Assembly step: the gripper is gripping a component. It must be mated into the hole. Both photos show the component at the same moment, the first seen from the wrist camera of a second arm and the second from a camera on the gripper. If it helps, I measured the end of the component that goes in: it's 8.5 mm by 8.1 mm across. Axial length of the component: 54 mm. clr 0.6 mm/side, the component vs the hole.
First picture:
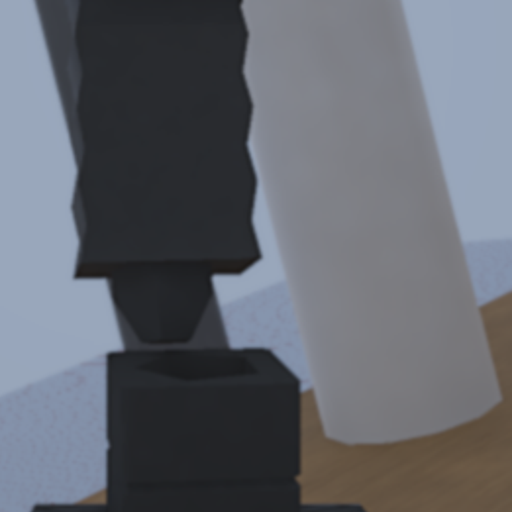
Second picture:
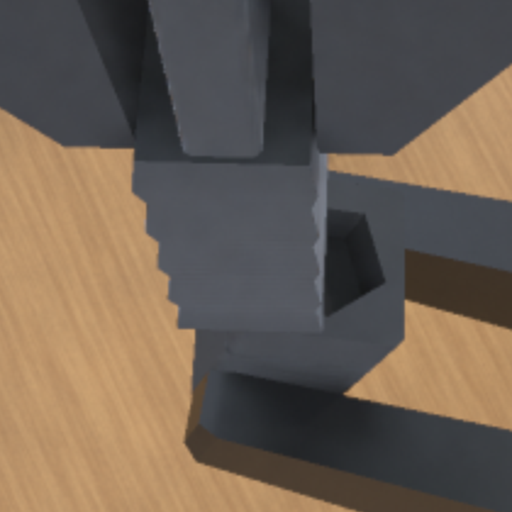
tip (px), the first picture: (167, 342)
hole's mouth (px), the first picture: (199, 366)
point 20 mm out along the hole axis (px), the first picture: (199, 114)
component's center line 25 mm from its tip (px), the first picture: (155, 54)
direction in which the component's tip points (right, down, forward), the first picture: [0.04, 0.96, -0.28]
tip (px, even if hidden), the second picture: (258, 264)
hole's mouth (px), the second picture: (328, 256)
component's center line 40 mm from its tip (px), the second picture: (222, 10)
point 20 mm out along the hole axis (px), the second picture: (406, 159)
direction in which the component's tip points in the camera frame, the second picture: [0.03, 0.47, 0.88]
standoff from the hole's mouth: 0.7 mm
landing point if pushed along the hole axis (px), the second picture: (256, 267)
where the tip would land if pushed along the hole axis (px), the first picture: (167, 351)

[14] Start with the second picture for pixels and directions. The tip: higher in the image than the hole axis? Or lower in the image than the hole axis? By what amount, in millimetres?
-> lower, 1.5 mm

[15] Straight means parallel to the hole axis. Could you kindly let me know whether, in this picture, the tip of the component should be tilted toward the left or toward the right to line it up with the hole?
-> The tip should be tilted toward the left.

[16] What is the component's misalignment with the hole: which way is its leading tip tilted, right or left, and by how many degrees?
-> Right, 16 degrees

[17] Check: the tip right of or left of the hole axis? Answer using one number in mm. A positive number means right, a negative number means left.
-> -6.1

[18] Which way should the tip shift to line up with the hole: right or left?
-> right

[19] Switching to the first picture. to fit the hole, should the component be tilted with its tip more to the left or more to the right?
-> left

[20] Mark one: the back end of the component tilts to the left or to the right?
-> left
